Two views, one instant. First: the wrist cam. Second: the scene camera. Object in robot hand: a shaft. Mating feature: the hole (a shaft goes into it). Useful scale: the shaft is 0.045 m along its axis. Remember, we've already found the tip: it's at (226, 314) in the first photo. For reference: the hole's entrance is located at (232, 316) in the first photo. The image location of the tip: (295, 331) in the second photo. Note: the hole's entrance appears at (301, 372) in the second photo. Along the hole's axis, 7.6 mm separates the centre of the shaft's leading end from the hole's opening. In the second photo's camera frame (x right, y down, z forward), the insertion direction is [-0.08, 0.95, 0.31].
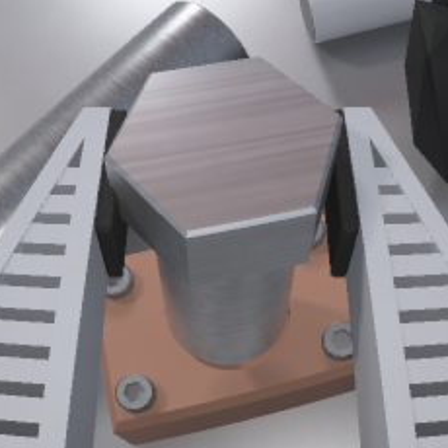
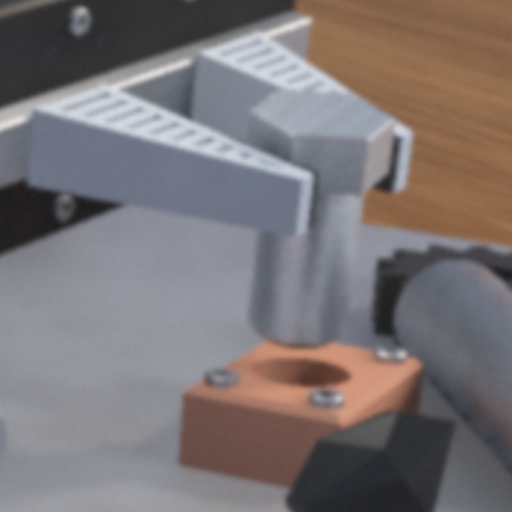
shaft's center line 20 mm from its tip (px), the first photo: (226, 251)
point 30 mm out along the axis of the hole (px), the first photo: (208, 246)
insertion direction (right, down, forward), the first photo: [0.12, 0.63, 0.77]
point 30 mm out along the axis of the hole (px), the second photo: (313, 221)
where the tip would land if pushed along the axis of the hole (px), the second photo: (292, 369)
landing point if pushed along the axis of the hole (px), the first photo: (231, 328)
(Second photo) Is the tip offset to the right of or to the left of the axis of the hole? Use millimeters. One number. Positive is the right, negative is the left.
-2
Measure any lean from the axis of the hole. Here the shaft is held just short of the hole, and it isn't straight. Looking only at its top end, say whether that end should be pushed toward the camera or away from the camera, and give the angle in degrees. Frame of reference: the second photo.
Away from the camera, 10°
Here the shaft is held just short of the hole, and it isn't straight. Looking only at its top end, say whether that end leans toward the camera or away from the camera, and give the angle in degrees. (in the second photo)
Toward the camera, 10°
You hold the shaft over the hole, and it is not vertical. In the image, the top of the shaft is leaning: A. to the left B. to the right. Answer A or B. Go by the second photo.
B
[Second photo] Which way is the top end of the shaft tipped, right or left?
It's tipped right.
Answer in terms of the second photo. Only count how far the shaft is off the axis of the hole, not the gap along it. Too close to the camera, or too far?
Too far.
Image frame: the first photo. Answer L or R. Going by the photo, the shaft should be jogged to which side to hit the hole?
R
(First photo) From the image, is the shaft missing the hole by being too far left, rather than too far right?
Yes
